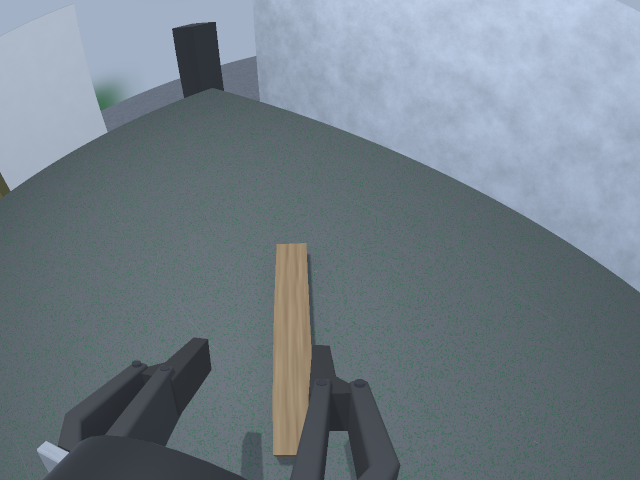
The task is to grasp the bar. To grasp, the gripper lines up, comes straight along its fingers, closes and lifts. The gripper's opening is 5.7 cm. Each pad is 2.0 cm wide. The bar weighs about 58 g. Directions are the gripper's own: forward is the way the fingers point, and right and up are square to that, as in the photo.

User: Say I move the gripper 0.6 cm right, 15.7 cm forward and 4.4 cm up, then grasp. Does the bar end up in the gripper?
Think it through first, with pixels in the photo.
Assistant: Open fingertips: (266, 245) and (323, 246)
Their height above the table: 1.9 cm
Way in: clear.
The fingers overlap it by 0.8 cm from their tips.
Width at the pads: 3.0 cm
Once gripped, the pads press on it about 5° from head-on.
Weight: about 58 g
Center of mass: (292, 336)
The pads can hold that.
Answer: Yes.

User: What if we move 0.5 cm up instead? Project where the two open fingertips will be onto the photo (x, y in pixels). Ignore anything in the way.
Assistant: (209, 347) and (312, 354)

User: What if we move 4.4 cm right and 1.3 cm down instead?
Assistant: (287, 381) and (390, 380)

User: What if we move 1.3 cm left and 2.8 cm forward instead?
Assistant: (205, 334) and (292, 340)

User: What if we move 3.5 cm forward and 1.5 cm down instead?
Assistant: (229, 351) and (313, 356)

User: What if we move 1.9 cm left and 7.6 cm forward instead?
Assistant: (219, 311) and (290, 314)

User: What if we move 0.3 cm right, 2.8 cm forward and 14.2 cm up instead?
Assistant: (228, 108) and (322, 105)

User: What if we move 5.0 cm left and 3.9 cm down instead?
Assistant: (147, 398) and (229, 412)

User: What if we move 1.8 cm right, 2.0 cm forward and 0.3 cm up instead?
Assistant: (249, 339) and (344, 342)
